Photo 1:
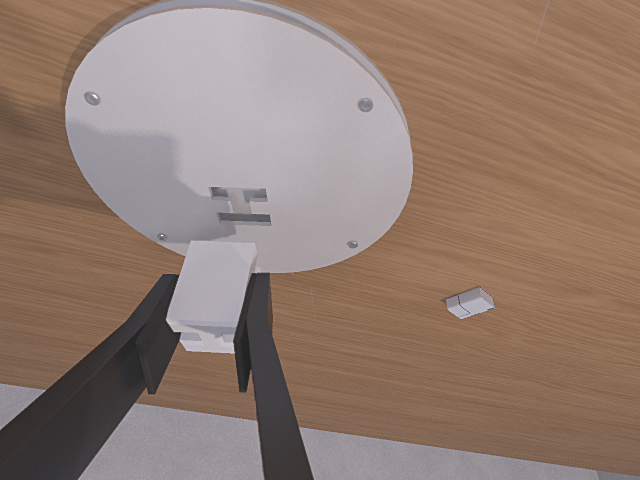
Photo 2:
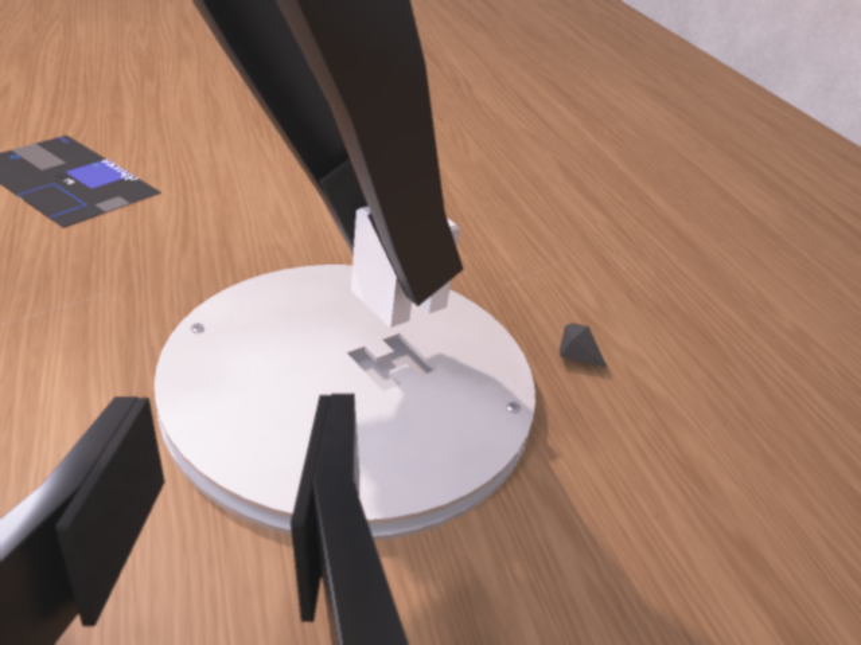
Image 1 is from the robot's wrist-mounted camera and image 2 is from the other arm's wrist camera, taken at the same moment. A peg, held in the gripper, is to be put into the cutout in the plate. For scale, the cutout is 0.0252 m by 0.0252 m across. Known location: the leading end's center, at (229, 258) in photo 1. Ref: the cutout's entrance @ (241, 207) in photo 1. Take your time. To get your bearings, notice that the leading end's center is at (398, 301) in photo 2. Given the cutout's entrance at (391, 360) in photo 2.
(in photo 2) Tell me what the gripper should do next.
It's lined up and straight, so push it straight in.
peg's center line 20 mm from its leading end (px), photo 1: (218, 301)
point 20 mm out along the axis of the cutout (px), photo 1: (233, 242)
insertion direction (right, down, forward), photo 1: [0.05, -0.77, 0.63]
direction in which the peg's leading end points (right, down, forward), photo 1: [0.06, -0.77, 0.63]
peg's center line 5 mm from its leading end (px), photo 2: (399, 290)
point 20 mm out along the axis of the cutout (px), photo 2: (396, 319)
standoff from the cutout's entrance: 28.3 mm
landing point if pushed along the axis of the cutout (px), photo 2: (391, 360)
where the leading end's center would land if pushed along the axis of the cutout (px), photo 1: (241, 207)
